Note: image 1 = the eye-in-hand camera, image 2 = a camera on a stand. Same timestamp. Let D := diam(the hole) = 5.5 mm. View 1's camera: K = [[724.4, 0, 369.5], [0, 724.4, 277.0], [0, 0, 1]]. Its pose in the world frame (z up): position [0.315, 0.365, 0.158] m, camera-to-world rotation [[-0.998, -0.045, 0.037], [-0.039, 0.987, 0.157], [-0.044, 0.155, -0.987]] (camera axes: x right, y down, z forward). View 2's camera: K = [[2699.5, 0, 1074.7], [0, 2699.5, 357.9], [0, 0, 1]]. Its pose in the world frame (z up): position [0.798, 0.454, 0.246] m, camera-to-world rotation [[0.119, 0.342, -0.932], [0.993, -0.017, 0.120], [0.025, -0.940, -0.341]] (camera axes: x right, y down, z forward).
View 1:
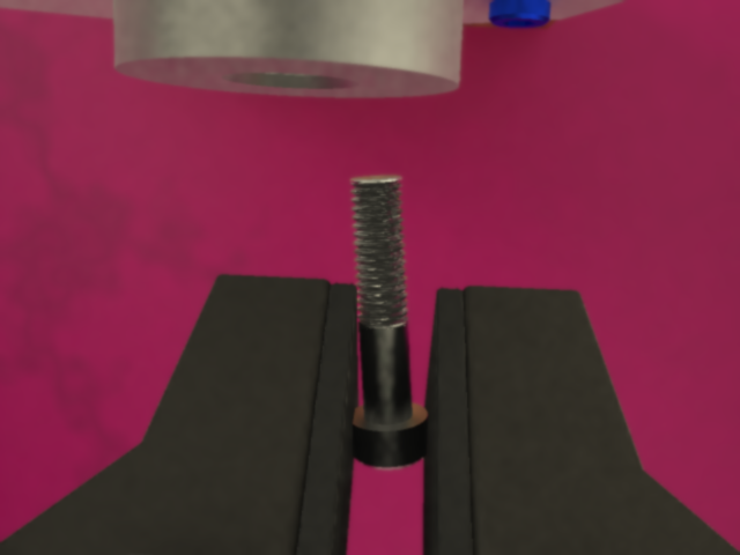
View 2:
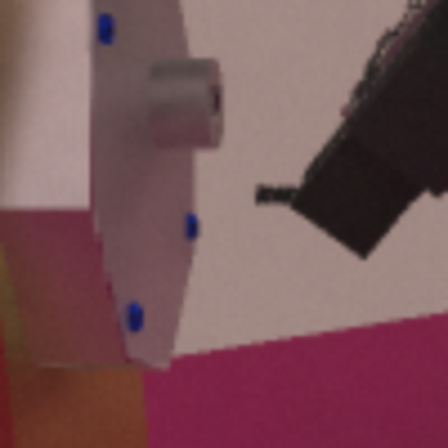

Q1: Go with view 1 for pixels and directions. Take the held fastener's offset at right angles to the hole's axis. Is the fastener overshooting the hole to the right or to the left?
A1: right
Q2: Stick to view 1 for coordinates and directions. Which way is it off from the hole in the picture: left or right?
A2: Right
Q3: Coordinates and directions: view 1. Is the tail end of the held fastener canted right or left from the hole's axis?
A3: right
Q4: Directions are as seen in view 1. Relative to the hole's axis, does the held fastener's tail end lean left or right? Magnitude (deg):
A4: 5 deg right
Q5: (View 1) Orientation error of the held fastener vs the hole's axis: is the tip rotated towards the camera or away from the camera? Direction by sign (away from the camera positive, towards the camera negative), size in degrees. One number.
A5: -3
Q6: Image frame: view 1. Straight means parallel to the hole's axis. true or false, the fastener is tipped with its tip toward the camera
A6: true
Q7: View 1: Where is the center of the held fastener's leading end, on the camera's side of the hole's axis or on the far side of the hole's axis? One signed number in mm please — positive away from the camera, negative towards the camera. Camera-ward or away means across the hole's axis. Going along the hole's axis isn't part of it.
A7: 18
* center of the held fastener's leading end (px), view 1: (375, 177)
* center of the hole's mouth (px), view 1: (291, 81)
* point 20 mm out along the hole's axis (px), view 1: (283, 471)
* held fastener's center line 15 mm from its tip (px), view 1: (385, 370)
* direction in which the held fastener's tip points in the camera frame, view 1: [-0.05, -0.98, -0.21]
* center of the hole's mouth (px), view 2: (215, 103)
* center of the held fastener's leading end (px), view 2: (254, 194)
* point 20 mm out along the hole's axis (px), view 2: (331, 102)
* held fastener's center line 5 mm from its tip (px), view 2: (283, 195)
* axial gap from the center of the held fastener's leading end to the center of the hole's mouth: 5 mm
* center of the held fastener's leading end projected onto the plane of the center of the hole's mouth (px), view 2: (227, 194)
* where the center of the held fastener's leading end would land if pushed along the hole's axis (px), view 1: (378, 110)
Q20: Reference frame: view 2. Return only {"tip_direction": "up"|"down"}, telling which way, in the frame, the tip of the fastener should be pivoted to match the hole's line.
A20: {"tip_direction": "down"}
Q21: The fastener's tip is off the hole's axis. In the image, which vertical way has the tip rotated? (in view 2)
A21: Up
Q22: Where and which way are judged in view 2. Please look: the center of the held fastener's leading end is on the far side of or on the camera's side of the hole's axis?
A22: far side
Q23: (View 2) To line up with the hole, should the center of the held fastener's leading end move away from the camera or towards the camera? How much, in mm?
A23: 8 mm towards
